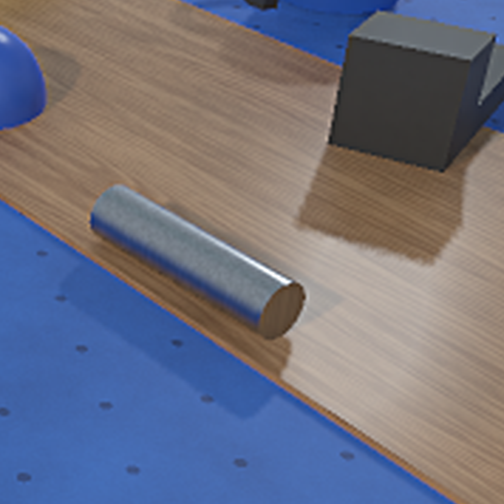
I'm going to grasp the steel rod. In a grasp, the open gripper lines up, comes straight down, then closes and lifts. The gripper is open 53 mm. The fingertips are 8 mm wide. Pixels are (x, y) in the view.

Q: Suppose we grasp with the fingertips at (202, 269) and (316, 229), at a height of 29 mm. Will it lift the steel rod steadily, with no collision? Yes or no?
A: No
